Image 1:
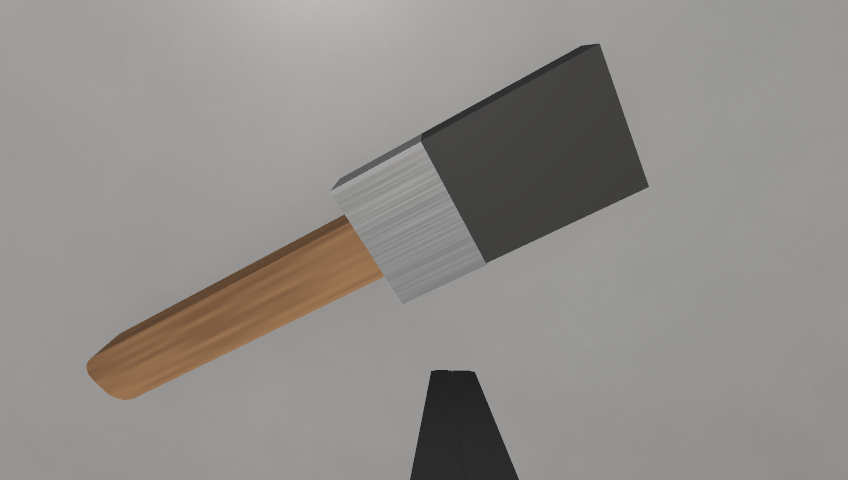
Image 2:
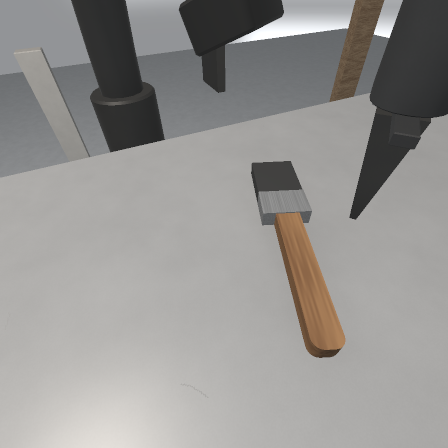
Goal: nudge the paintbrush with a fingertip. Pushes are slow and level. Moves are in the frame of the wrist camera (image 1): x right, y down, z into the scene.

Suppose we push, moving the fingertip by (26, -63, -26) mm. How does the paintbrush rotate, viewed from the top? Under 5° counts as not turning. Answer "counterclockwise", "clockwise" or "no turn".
counterclockwise

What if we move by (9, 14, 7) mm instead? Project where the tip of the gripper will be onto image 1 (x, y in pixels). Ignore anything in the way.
(479, 409)

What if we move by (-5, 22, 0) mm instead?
(436, 443)

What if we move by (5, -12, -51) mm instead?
(497, 399)

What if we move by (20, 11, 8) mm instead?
(510, 401)
